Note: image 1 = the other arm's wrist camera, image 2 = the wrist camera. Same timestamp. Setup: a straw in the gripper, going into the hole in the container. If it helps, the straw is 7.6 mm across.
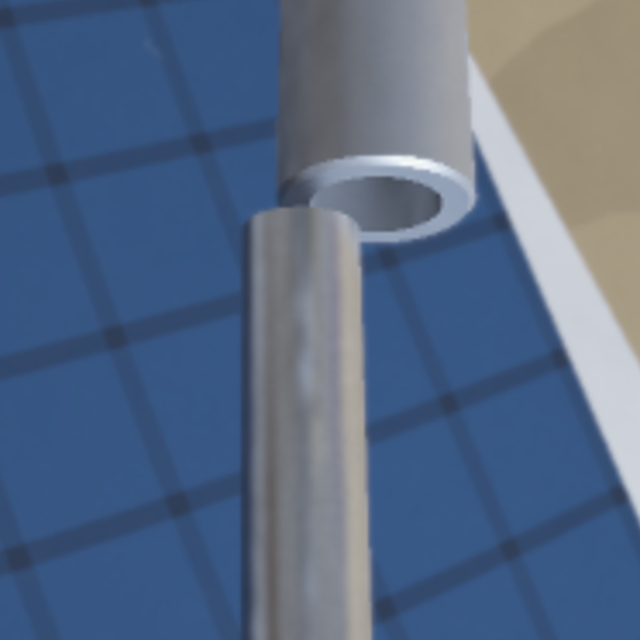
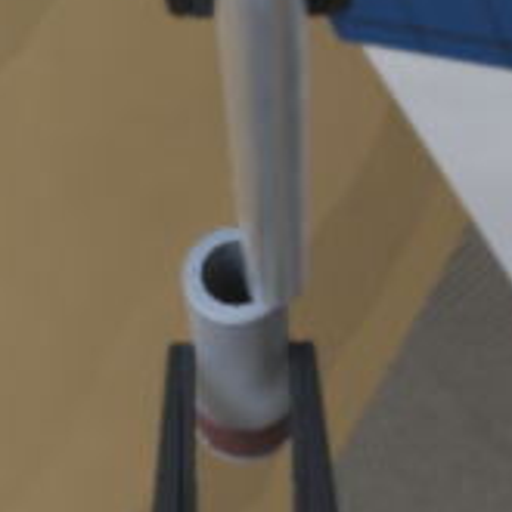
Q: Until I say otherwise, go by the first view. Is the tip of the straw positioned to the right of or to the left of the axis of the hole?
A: Left

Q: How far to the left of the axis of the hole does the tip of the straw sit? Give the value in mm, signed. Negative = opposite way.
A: 5

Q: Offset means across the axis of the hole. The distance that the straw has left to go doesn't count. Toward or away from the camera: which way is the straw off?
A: Toward the camera

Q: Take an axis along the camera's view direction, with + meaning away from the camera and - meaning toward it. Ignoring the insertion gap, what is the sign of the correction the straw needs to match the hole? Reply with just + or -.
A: +

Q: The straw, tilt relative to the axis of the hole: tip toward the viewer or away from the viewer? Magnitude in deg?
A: 0°

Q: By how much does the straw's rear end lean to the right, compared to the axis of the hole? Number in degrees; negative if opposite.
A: 1

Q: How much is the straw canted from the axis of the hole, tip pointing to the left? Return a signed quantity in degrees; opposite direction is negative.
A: 1
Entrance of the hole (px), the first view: (376, 205)
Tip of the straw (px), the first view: (300, 231)
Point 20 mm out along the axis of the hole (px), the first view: (381, 500)
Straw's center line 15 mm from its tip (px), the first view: (303, 455)
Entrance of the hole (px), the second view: (235, 273)
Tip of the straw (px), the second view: (275, 278)
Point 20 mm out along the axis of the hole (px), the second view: (230, 209)
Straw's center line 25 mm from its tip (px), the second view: (271, 195)
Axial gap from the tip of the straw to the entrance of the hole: 3 mm
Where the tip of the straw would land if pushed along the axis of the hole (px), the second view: (276, 286)
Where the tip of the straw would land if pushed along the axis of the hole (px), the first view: (300, 194)
